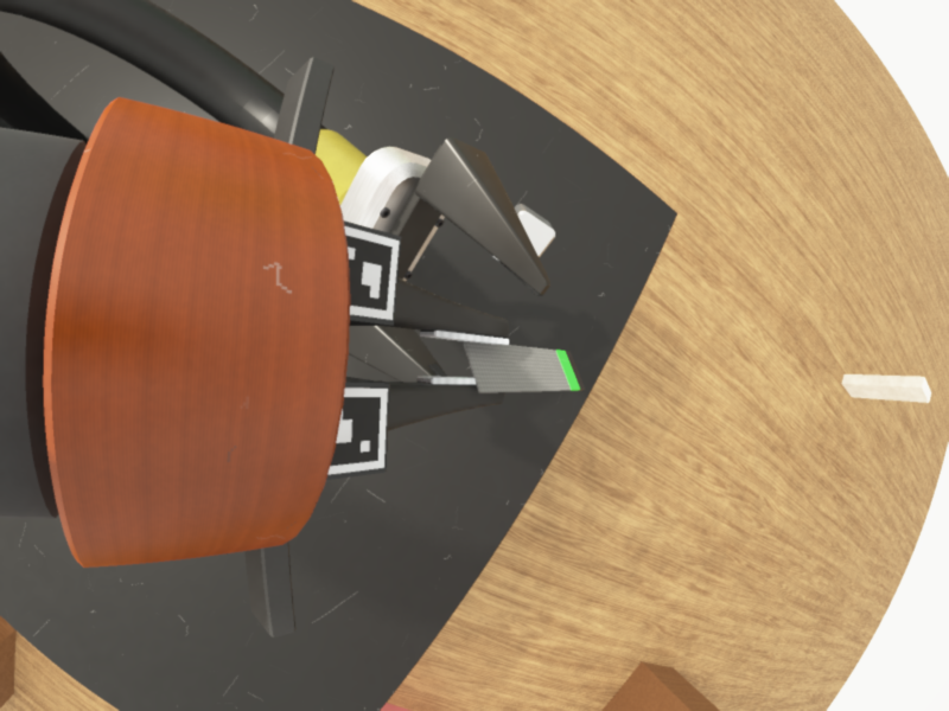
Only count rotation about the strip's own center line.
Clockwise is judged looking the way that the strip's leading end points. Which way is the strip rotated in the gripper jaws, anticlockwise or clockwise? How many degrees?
Anticlockwise, 29°
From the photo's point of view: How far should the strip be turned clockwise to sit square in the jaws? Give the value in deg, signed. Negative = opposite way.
29
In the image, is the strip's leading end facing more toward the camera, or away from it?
Away
